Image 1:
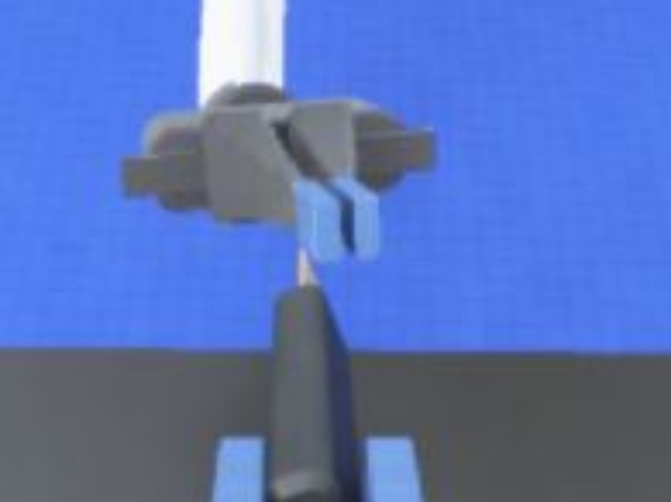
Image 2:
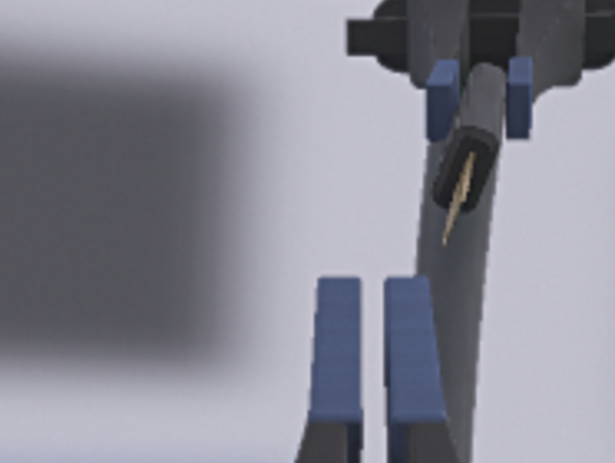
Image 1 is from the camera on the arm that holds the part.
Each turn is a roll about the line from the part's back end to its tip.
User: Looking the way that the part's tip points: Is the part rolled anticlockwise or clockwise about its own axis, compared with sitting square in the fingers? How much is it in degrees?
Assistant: Anticlockwise, 21°
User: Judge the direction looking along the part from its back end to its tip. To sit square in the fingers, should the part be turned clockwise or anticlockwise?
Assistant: Clockwise
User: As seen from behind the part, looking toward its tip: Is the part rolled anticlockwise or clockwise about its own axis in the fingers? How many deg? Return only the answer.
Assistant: Anticlockwise, 21°
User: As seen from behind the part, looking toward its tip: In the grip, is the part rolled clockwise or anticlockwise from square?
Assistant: Anticlockwise
